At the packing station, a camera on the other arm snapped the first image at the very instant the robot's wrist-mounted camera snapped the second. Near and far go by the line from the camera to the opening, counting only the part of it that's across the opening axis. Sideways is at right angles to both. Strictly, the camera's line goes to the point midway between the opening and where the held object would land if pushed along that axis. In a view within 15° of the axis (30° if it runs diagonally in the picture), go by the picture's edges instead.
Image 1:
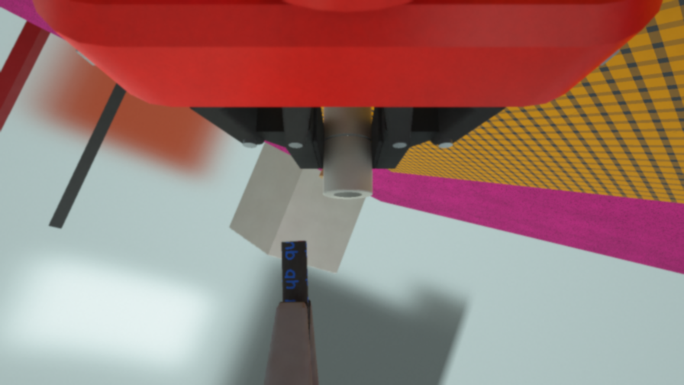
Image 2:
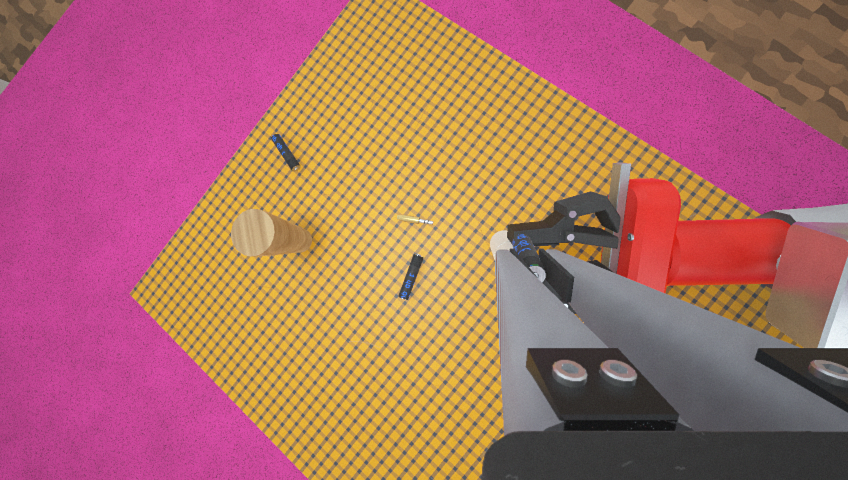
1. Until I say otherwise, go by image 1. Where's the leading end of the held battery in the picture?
[294, 240]
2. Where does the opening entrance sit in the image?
[347, 194]
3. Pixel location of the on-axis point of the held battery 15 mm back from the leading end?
[294, 277]
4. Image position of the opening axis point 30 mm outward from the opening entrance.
[348, 266]
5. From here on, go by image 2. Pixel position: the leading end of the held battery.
[521, 242]
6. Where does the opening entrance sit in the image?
[515, 268]
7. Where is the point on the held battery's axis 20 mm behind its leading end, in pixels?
[526, 255]
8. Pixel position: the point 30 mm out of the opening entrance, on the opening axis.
[524, 287]
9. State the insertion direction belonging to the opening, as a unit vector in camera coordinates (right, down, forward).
[0.09, -0.28, 0.96]
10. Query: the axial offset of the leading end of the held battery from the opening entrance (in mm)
19
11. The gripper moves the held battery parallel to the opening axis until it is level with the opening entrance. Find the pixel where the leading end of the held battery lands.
[515, 233]
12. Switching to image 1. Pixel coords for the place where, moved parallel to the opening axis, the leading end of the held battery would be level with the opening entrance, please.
[295, 195]
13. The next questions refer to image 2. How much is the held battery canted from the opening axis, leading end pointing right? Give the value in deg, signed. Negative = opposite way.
+4
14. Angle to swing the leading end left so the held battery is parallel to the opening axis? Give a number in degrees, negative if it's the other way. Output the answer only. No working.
+4
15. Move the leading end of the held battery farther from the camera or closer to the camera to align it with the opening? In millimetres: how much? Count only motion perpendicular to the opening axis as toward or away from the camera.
20 mm farther
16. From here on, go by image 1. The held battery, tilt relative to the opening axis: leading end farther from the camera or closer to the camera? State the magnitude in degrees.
3 degrees closer
